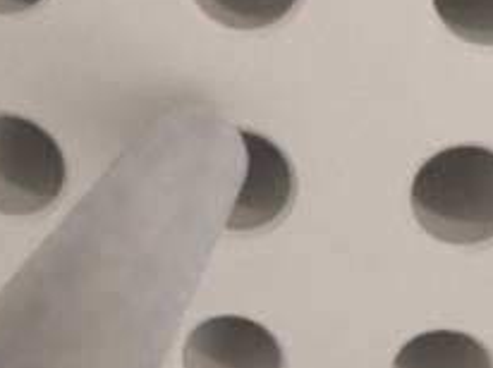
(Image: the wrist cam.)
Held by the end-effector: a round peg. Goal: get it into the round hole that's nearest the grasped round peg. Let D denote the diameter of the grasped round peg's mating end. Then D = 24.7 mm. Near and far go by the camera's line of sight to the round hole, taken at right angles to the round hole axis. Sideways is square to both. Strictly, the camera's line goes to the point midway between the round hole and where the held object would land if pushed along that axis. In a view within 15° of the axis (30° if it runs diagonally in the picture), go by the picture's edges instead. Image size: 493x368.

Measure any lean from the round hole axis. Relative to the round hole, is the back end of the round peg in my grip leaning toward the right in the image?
No
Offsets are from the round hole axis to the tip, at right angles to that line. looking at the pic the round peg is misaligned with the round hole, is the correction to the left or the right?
to the right
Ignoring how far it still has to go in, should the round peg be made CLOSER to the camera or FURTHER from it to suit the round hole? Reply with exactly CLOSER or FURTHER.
FURTHER
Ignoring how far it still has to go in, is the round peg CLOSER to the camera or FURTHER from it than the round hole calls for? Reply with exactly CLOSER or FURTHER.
CLOSER
